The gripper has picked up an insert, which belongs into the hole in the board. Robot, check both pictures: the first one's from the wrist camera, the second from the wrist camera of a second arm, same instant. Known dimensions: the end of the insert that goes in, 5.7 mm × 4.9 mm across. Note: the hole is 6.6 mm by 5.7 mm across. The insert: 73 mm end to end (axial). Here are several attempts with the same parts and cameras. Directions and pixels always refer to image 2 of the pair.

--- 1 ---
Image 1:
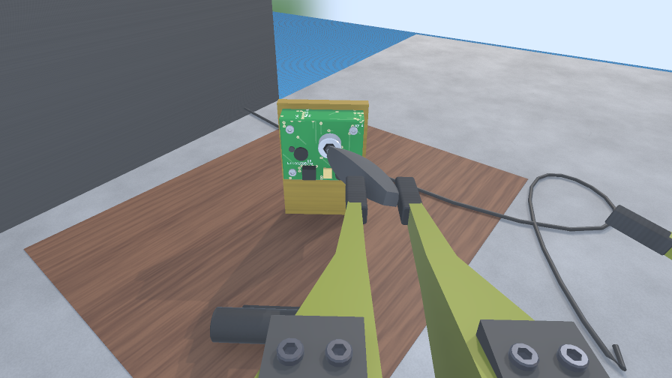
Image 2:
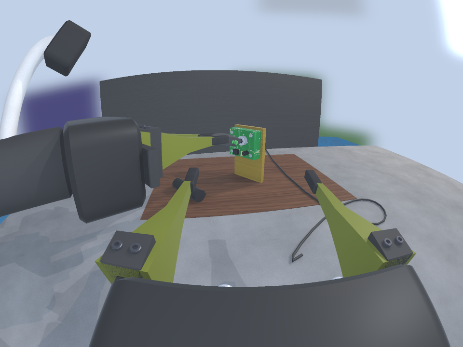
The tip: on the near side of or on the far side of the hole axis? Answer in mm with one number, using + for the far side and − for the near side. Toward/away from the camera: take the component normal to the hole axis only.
-0.2

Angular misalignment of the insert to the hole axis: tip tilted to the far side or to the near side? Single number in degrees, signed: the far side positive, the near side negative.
23

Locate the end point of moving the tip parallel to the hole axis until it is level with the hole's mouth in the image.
(240, 140)

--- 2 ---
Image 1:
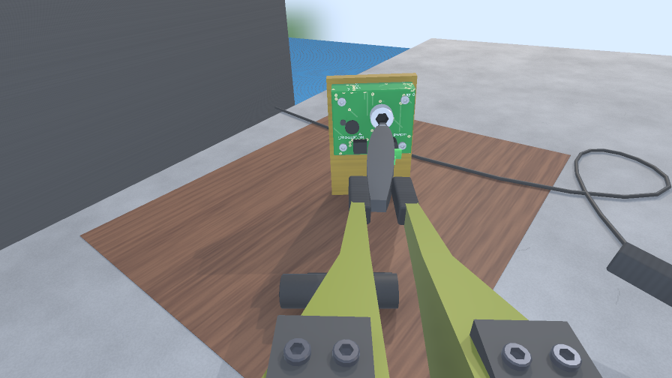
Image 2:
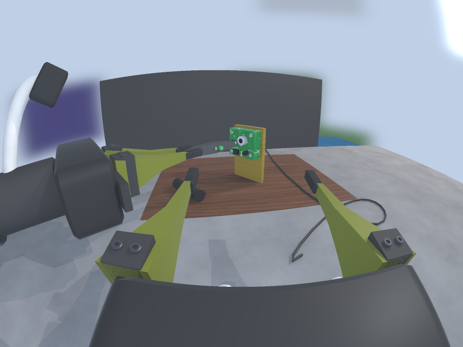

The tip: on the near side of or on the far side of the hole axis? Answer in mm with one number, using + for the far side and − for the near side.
0.8

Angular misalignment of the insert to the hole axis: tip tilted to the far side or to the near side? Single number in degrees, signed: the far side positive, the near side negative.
-6

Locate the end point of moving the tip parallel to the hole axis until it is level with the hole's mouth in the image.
(240, 142)

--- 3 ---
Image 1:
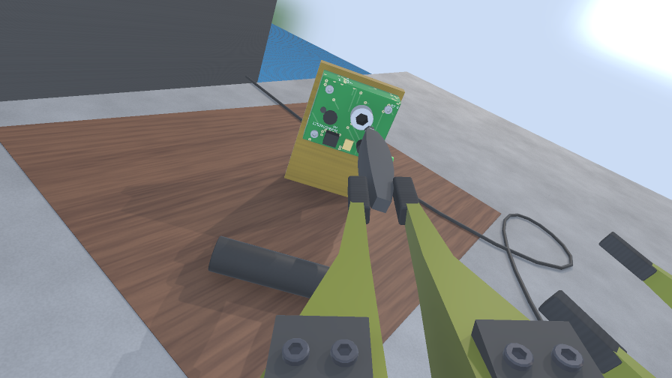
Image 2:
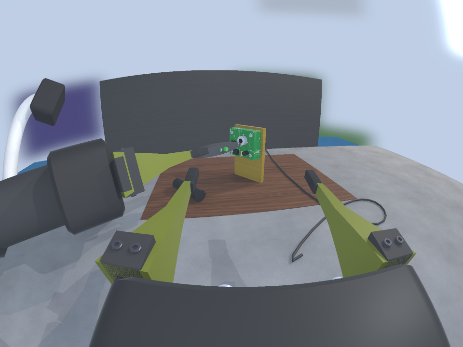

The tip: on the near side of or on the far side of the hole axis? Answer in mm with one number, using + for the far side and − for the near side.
-3.7

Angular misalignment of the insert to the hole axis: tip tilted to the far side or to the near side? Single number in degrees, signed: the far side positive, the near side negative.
0

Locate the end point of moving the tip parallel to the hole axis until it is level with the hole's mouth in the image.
(243, 142)

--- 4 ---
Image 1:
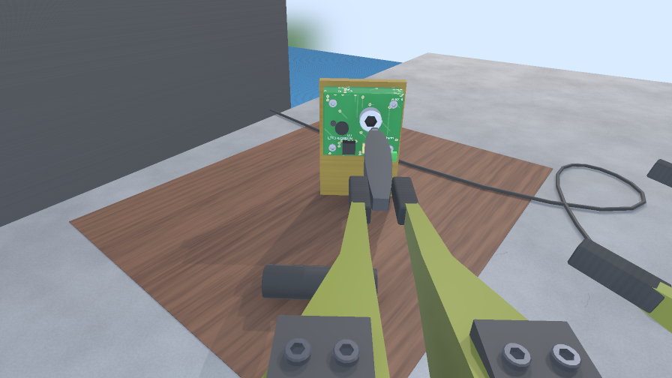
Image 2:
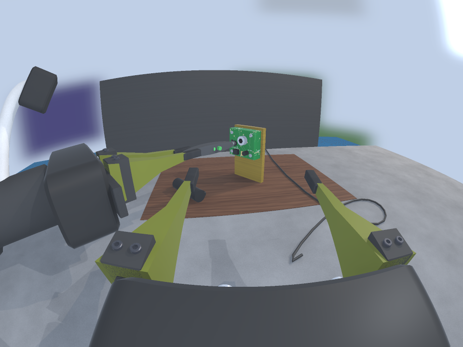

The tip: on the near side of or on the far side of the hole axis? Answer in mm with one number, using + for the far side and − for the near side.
-0.9

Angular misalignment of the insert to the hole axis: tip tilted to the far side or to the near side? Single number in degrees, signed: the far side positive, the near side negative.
-2

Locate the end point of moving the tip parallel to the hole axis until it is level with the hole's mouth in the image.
(241, 141)

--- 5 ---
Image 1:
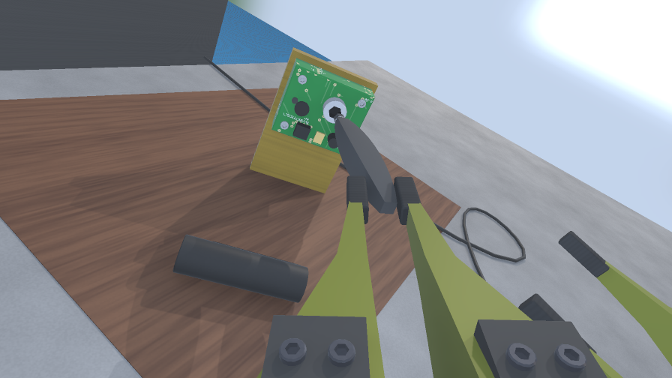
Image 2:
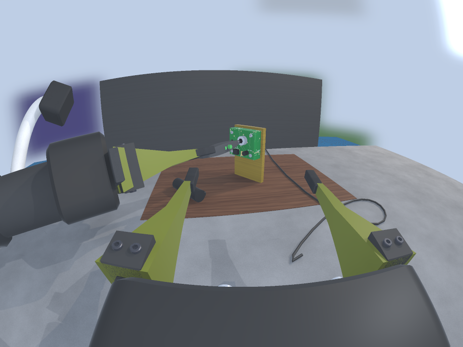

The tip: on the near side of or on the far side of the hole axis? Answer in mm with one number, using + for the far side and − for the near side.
-1.4

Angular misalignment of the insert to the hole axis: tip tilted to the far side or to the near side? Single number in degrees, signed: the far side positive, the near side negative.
10

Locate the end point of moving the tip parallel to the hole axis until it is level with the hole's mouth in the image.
(241, 141)

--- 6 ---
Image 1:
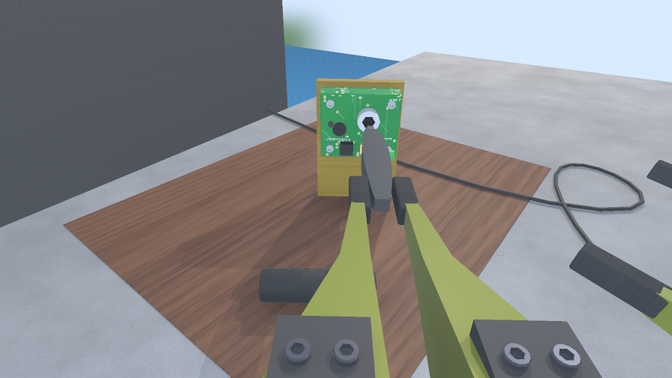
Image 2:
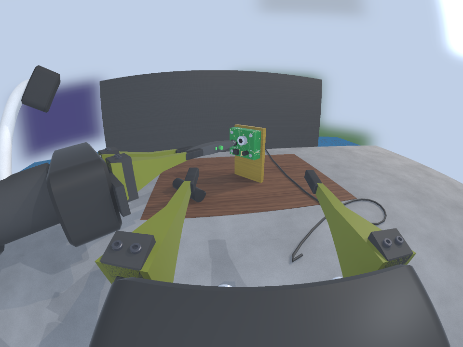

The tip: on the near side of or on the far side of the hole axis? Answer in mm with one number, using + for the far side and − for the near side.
0.0

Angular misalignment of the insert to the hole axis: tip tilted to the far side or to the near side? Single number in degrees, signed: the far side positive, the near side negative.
0

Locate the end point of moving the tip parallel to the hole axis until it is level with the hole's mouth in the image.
(240, 140)
